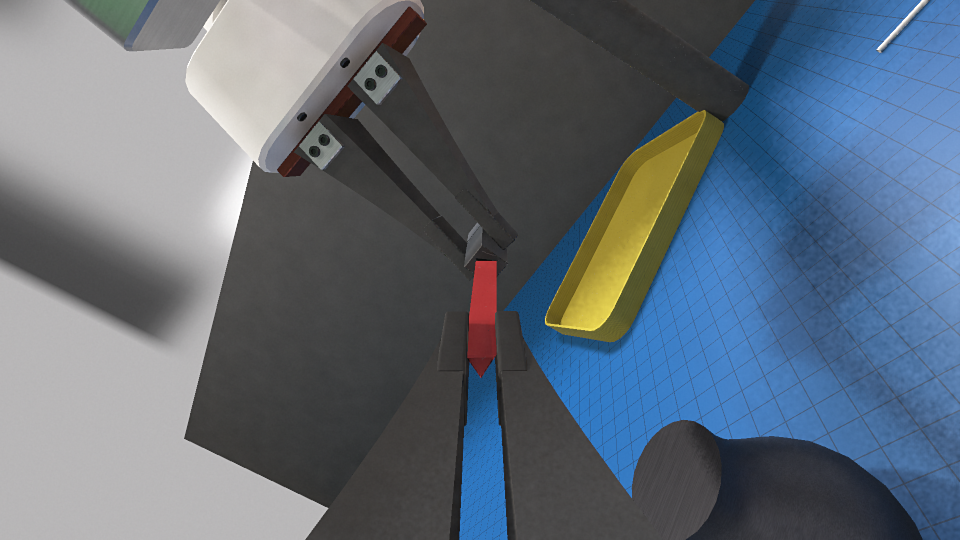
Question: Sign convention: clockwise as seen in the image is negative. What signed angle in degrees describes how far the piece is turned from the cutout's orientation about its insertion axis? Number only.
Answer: 8.4

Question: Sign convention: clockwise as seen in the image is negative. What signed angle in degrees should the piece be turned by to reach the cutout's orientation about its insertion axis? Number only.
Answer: -8.4
